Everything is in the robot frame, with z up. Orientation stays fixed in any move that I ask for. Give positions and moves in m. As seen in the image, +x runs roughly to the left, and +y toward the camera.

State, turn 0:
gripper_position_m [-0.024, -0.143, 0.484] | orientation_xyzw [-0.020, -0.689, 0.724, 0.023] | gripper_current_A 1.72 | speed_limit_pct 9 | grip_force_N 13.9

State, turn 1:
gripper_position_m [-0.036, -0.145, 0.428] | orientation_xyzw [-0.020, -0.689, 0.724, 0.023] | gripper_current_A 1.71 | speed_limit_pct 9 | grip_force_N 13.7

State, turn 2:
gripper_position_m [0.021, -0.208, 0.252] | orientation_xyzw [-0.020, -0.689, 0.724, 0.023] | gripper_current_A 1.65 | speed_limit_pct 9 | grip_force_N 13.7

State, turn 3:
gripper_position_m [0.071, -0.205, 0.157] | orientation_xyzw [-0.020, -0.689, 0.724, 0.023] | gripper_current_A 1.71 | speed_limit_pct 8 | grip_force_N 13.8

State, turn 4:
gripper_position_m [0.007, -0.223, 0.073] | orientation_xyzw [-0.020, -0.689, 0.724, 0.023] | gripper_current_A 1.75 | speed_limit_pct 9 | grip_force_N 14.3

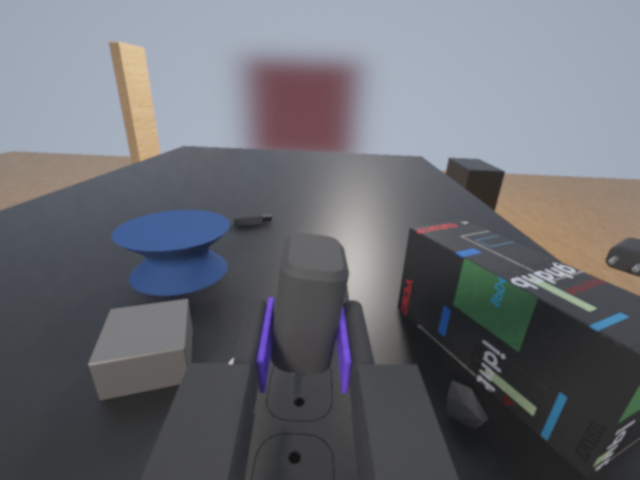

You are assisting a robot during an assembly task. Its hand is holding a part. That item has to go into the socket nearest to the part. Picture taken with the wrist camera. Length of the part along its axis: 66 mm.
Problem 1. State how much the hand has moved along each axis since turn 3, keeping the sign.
[-0.064, -0.018, -0.084]

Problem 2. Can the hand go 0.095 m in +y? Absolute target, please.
[0.007, -0.128, 0.073]
